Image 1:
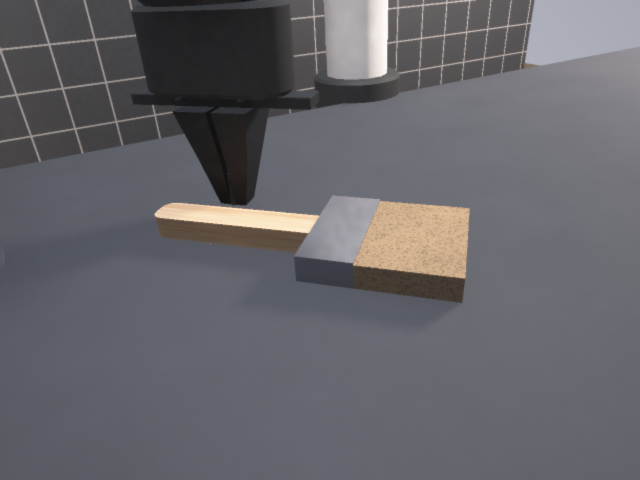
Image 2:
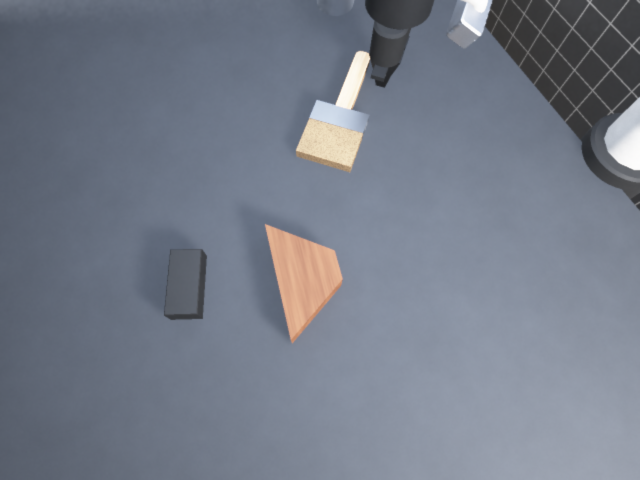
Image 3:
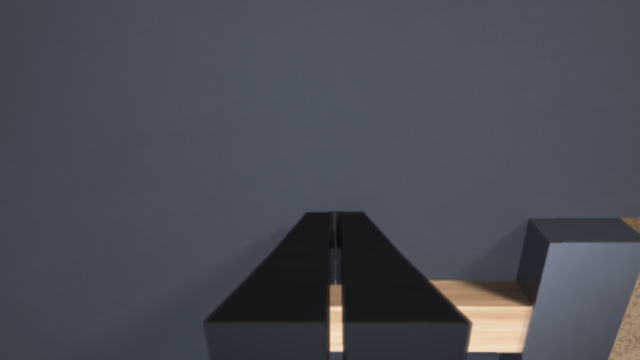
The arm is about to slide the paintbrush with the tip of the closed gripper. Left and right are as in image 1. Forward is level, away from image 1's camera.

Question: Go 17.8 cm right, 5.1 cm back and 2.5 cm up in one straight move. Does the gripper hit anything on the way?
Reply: Yes.
